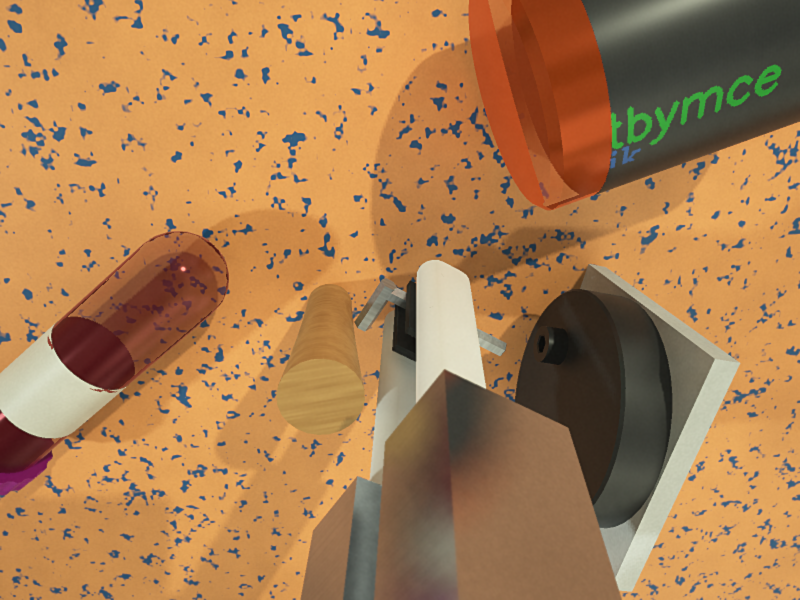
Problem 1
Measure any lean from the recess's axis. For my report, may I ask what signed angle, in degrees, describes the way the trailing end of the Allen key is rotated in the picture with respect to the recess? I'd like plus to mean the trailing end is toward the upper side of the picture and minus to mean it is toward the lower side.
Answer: +16°
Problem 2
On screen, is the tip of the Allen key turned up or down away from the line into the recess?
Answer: down
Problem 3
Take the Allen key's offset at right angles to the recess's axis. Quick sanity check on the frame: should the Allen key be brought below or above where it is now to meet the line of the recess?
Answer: Above
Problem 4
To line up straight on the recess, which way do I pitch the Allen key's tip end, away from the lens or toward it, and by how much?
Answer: Toward the lens, 7°
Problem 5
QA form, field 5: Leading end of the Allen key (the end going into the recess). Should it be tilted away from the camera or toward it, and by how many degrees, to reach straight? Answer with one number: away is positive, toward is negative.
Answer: -7°
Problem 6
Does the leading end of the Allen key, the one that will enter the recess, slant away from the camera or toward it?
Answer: away
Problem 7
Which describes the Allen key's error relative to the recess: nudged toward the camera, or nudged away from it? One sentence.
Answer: It's nudged away from the camera.
